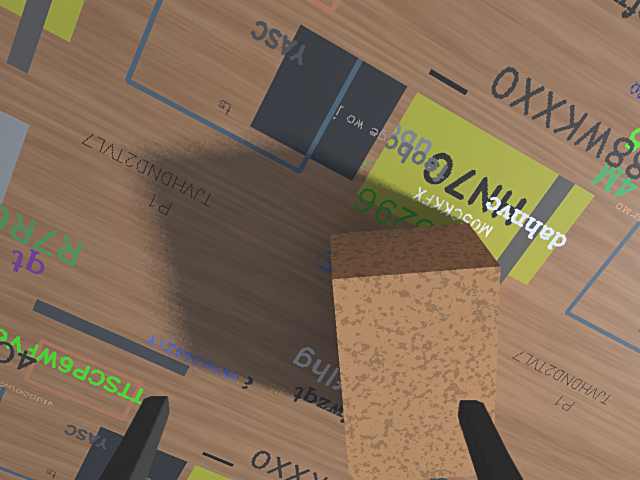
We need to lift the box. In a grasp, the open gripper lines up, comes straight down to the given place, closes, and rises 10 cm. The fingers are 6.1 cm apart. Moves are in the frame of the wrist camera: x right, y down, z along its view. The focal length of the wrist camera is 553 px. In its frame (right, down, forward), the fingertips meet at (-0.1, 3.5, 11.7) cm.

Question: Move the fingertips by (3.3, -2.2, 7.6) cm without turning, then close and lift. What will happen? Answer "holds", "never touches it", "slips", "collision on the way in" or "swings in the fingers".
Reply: holds
